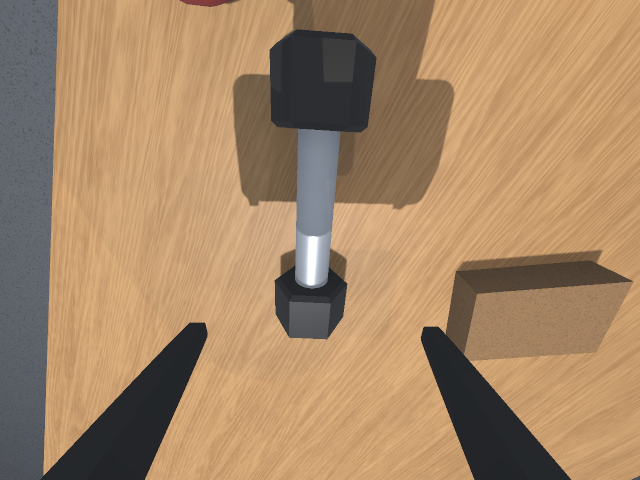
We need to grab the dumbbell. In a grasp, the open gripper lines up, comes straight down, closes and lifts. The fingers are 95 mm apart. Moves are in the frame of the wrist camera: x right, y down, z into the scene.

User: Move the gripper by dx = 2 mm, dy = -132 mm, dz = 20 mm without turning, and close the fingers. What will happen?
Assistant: It swings in the fingers, since they grip too far from its center of mass.

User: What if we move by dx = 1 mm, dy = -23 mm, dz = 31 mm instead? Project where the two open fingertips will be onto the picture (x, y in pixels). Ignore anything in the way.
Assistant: (234, 267) and (401, 271)

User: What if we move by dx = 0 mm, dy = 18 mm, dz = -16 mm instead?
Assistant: (186, 391) and (440, 394)

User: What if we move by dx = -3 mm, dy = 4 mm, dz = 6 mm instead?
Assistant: (204, 331) and (409, 335)

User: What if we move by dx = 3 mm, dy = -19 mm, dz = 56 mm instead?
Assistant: (250, 269) and (392, 272)

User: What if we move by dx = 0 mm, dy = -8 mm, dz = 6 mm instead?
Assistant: (213, 306) and (416, 310)

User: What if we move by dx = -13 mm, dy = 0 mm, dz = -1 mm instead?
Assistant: (176, 329) and (393, 332)

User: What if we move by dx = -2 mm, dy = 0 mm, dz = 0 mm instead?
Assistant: (202, 328) and (417, 332)

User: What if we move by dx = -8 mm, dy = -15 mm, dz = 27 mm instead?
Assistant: (214, 283) and (386, 287)
